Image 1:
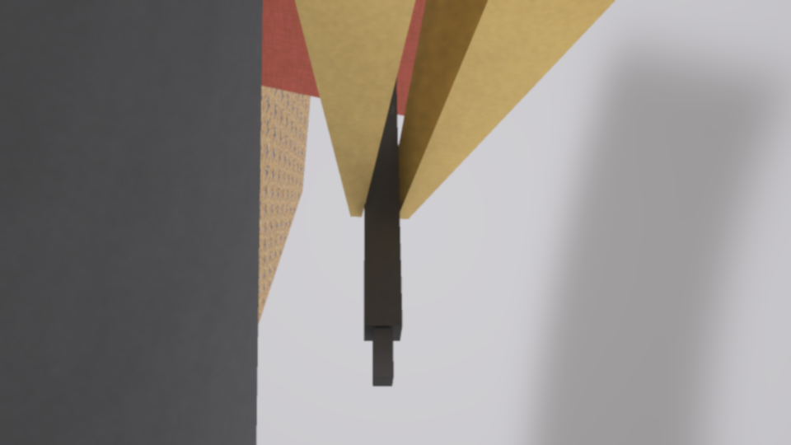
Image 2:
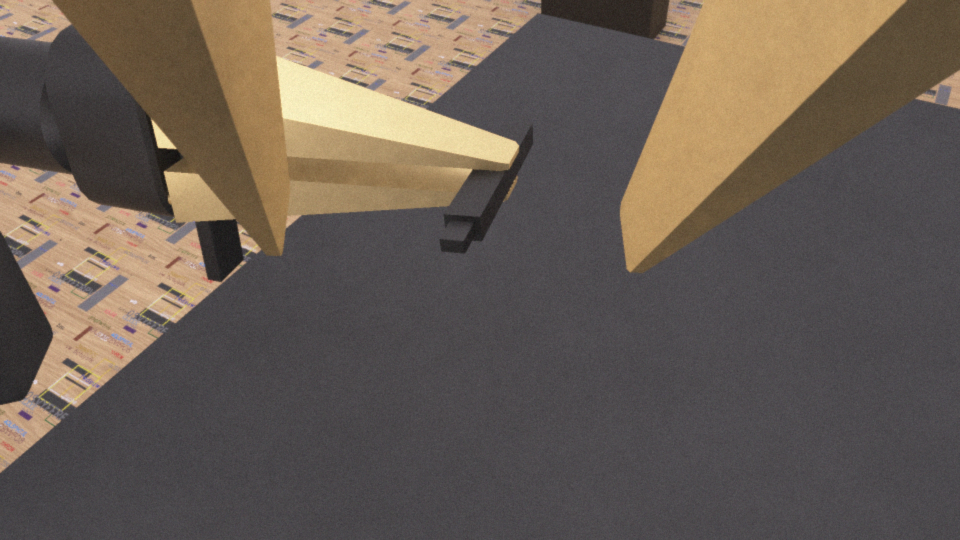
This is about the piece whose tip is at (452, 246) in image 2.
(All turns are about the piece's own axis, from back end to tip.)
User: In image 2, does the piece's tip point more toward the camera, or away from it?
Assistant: toward
